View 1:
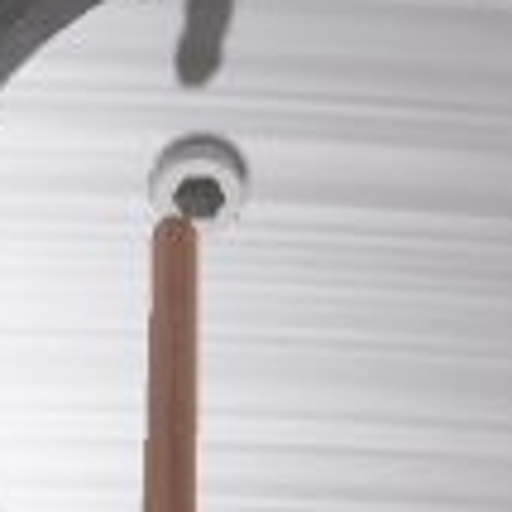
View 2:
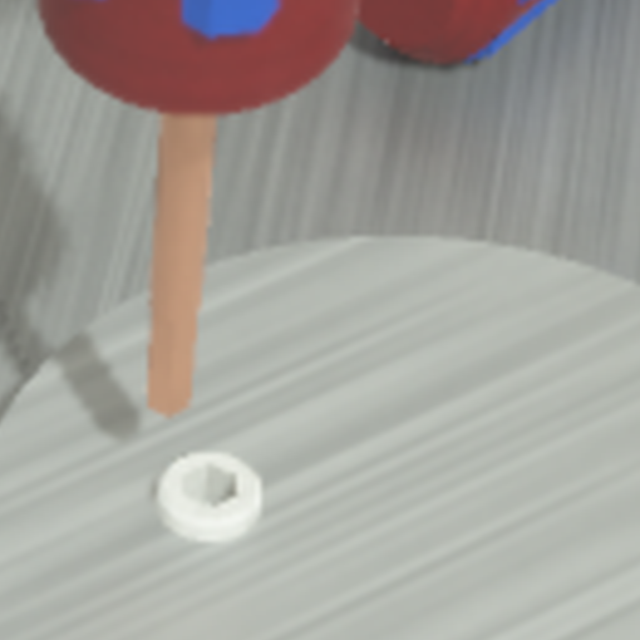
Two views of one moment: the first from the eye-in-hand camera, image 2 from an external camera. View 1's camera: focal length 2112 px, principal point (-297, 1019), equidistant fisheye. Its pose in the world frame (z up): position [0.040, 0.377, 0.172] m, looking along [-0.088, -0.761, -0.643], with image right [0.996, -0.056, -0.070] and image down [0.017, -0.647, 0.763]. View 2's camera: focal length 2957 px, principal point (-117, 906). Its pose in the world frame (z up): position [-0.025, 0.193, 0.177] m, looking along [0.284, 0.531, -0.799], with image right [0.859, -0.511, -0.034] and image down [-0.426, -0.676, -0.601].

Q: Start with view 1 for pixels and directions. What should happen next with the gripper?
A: Tilt the grasped screwdriver's back end 8 degrees right and 7 degrees towards the camera, pivoting on its leading end. Twist it 3 degrees counterclockwise, as seen from its back end. Move the grasped screwdriver 2.1 mm right and 2.3 mm away from the camera. Then guide it straight in.
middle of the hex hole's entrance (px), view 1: (198, 198)
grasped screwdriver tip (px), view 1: (175, 230)
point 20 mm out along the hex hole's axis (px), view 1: (234, 343)
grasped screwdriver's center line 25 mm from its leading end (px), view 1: (169, 483)
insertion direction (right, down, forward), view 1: [0.07, -0.76, 0.64]
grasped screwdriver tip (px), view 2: (168, 398)
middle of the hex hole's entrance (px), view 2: (209, 485)
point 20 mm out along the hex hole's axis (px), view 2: (227, 252)
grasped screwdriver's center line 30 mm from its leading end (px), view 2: (191, 78)
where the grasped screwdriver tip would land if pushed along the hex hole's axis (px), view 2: (162, 486)
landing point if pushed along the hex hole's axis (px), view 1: (163, 177)
